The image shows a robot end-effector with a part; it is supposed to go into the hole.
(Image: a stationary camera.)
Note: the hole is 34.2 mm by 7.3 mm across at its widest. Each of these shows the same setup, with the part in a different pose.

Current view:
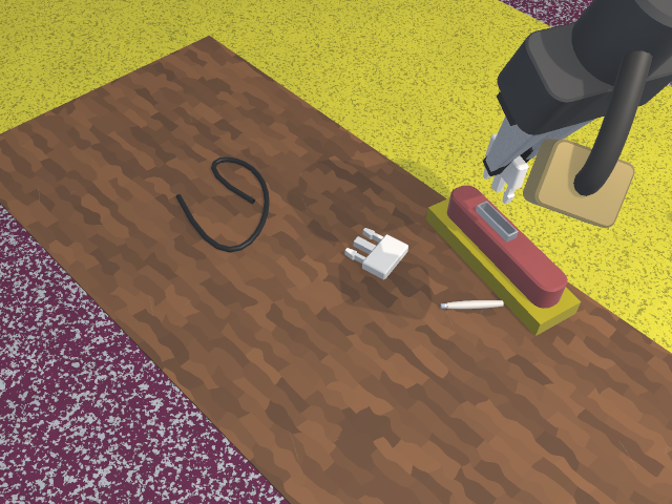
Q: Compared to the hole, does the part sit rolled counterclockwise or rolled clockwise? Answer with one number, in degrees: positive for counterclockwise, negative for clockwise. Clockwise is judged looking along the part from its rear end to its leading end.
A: -7
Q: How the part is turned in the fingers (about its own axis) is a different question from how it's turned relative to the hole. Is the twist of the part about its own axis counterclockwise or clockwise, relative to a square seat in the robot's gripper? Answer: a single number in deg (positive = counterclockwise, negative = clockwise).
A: 0
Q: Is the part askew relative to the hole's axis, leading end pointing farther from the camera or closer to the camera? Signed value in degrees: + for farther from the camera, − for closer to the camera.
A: 1
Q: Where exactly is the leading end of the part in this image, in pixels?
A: [496, 189]

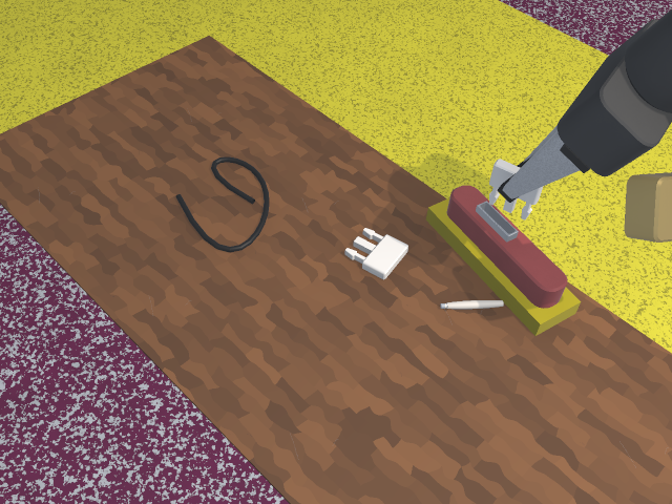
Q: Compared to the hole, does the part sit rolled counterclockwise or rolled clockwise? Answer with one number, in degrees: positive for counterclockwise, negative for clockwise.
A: 24
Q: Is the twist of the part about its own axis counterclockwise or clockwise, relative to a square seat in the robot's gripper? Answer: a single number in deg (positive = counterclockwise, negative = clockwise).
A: 0
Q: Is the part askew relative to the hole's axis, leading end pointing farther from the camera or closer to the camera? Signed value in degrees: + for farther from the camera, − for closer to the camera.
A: 0
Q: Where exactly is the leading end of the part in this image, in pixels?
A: [508, 209]

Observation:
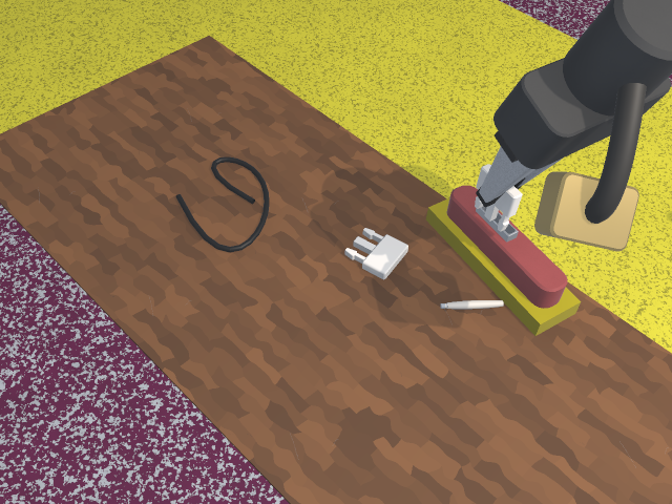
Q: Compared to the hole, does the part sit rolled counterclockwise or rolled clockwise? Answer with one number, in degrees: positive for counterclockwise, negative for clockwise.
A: 1
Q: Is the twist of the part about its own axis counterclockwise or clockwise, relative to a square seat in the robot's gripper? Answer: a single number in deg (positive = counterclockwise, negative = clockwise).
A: 0
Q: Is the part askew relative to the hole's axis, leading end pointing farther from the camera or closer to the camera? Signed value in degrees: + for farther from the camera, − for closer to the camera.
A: -1
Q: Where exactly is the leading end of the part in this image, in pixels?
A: [489, 217]

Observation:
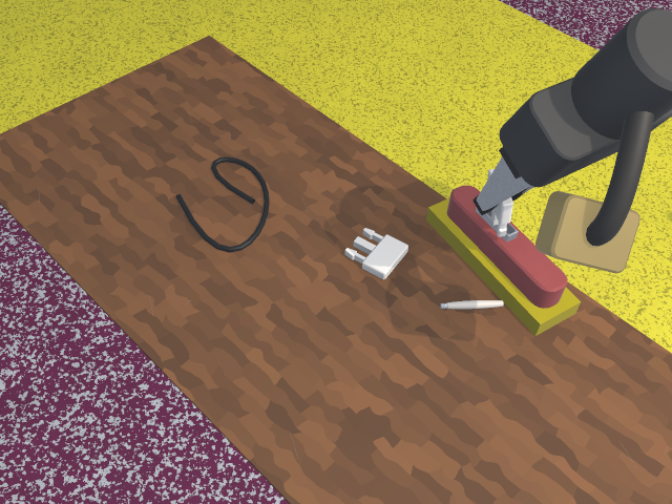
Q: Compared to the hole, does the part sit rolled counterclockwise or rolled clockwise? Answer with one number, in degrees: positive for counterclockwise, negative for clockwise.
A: -24
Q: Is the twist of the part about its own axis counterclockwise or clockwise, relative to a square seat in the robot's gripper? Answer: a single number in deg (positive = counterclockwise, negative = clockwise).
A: -24
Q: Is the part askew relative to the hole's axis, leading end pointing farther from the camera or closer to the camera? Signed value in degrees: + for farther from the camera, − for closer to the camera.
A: 4
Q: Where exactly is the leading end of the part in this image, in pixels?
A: [496, 221]

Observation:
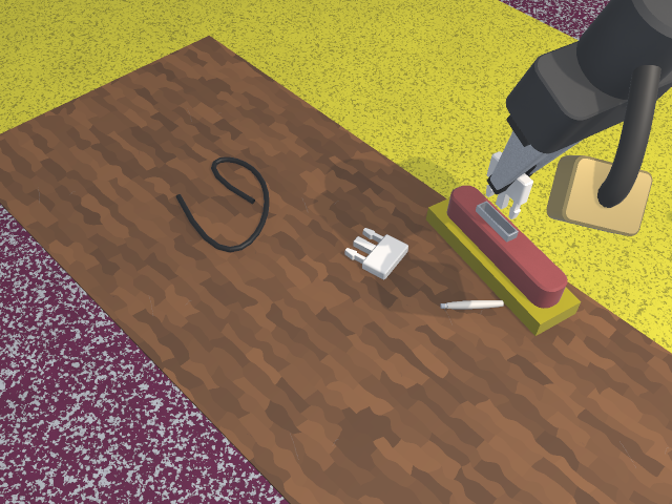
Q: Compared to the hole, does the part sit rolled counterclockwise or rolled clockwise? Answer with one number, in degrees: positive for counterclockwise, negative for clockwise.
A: 0
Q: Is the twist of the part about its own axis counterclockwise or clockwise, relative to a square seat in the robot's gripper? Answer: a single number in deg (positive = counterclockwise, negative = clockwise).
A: 0
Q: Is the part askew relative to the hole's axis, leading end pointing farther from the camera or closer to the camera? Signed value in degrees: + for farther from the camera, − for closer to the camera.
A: 0
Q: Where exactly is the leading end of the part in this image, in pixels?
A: [501, 205]

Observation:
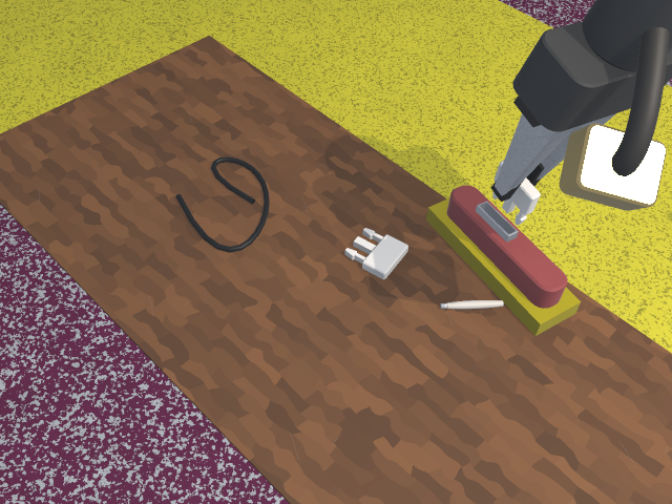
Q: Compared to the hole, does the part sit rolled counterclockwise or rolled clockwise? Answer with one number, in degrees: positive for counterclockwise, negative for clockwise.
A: 0
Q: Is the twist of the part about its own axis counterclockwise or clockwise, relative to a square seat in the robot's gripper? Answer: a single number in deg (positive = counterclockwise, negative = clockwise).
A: 2
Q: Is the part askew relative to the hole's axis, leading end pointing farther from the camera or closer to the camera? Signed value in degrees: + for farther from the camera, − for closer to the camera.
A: 9
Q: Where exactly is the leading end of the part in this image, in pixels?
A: [507, 209]

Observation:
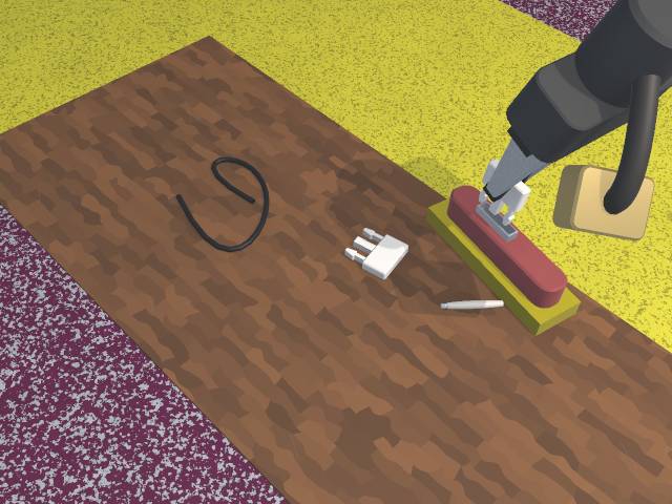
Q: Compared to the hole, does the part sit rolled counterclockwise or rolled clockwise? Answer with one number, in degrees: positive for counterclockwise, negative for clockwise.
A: 4
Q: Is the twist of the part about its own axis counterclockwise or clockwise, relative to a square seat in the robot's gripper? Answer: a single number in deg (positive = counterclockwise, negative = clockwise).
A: 0
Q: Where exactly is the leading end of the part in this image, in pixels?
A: [494, 211]

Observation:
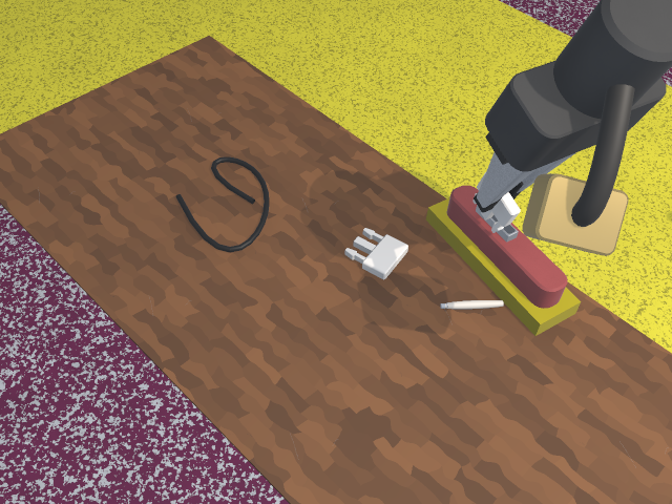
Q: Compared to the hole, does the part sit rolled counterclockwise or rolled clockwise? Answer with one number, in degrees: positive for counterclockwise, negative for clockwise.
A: -2
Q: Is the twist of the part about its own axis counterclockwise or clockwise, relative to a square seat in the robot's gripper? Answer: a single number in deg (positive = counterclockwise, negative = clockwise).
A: 1
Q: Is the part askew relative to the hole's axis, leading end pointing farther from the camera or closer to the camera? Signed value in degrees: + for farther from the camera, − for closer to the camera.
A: 15
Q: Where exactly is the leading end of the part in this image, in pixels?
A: [486, 215]
